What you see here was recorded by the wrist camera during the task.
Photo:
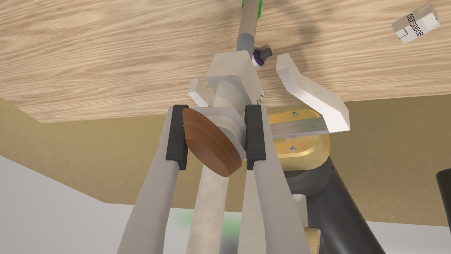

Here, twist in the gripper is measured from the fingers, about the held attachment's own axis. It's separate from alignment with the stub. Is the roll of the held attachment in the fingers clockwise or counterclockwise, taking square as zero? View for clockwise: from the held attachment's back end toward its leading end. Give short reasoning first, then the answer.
Across its leading end, its midline runs from (226, 74) to (257, 73)
Square in the fingers, that would run from (225, 70) to (257, 78)
So it's rolled about 24° counterclockwise
So: counterclockwise
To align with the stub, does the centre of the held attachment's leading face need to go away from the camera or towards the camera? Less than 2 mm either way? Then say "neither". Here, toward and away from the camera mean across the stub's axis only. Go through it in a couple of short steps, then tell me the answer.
Leading end at (241, 73), stub at (245, 49)
Gap along the axis ≈ 24.5 mm
Pushed straight on, it lands at (245, 45)
Its miss has a component of 4.3 px towards the camera
Scale that way ≈ 1.24 px/mm
Offset = 4.3 / 1.24 = 3.5 mm
So: away
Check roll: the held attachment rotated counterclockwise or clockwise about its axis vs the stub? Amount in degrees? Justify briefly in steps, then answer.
Across its leading end, its midline runs from (226, 74) to (257, 73)
Matched to the stub, that would run from (225, 70) to (257, 77)
So it's rolled about 23° counterclockwise
So: counterclockwise, 23 deg
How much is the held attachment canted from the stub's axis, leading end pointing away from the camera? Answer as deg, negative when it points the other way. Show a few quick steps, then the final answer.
If it were straight, the held attachment would be seen about 47° from end-on
It's seen about 50° from end-on
Its back end leans 50 - 47 = 3° away from the camera, so its leading end points towards the camera
So: -3
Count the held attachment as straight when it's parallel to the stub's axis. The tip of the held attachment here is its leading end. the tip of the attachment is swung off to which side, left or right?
right
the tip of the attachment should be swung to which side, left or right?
left
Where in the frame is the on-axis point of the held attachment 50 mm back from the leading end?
(213, 149)
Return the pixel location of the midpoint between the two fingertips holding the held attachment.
(217, 111)
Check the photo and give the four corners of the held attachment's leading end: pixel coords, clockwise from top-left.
(214, 53), (247, 49), (265, 92), (236, 93)
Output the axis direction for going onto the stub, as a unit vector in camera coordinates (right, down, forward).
[0.15, -0.84, 0.52]
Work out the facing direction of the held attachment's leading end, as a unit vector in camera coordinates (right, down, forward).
[0.30, -0.83, 0.46]
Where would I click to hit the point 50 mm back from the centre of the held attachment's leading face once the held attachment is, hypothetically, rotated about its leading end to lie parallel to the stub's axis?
(229, 150)
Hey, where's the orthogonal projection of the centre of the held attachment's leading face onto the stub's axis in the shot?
(240, 78)
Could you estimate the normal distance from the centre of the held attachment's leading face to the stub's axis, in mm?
3.4 mm
